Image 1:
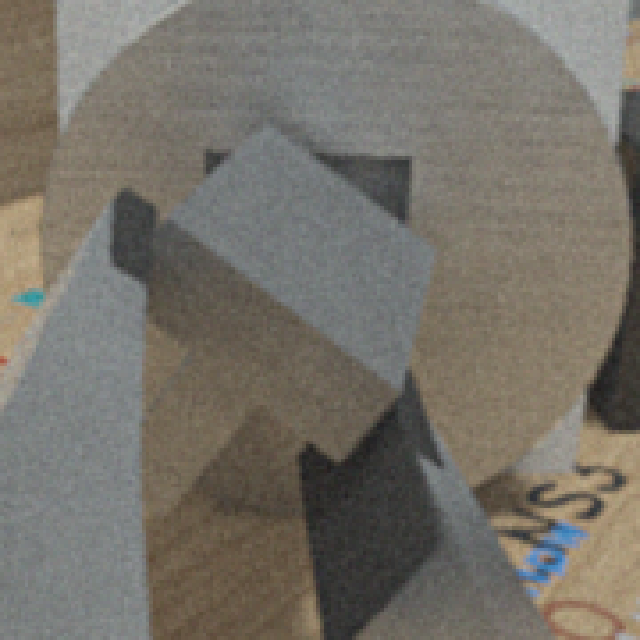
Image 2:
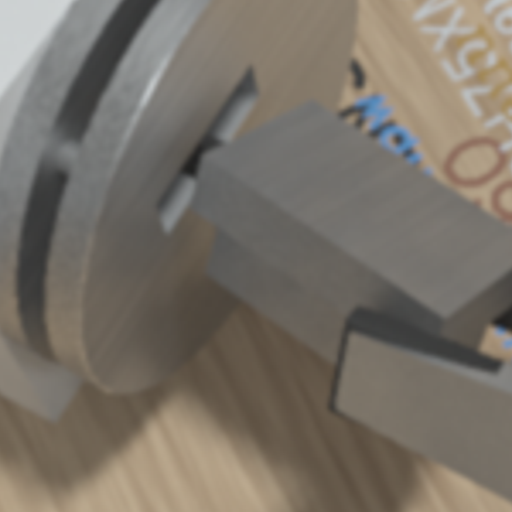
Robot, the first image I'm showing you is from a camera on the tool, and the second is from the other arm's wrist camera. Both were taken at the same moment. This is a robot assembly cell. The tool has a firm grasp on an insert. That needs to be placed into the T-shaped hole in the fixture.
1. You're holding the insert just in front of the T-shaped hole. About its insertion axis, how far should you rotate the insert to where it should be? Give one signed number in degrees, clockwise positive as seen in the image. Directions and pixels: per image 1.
-34°
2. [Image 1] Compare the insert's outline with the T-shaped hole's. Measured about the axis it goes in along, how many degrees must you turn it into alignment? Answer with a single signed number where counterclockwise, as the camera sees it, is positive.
+34 degrees
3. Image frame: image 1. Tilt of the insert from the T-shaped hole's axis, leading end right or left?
right
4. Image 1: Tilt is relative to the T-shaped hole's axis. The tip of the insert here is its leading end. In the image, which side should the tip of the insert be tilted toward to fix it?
Left
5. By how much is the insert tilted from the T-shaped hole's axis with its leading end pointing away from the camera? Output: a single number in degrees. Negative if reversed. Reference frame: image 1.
1
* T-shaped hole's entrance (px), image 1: [305, 251]
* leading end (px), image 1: [290, 264]
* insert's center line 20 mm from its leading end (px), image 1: [260, 314]
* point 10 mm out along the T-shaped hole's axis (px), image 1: [303, 276]
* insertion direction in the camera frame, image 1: [0.04, -0.38, 0.93]
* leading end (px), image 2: [239, 196]
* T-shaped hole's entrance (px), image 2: [218, 173]
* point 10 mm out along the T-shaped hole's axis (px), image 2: [269, 198]
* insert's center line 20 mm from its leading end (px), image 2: [332, 259]
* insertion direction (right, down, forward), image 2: [-0.88, -0.35, 0.31]
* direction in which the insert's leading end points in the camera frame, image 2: [-0.80, -0.45, 0.41]
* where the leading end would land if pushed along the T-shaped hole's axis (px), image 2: [212, 183]
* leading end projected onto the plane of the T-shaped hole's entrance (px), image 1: [291, 251]
